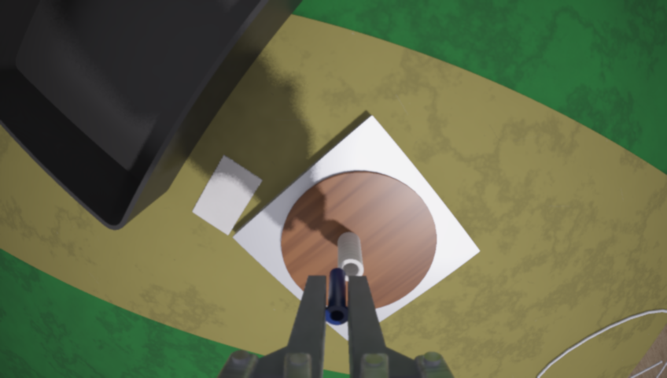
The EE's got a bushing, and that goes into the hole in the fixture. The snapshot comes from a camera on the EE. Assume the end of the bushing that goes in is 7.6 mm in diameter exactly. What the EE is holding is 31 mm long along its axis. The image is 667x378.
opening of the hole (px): (350, 270)
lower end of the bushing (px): (337, 274)
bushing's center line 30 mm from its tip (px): (336, 314)
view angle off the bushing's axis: 33°
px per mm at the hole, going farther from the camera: 1.7
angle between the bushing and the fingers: 10°
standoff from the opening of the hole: 7 mm
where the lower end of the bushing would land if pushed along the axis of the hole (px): (337, 266)
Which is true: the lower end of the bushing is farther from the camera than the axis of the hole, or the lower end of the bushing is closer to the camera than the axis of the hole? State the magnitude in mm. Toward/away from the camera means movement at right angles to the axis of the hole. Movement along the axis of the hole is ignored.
closer, 2 mm
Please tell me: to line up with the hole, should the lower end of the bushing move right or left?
right
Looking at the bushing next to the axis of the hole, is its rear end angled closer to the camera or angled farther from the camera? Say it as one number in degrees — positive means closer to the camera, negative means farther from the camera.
0
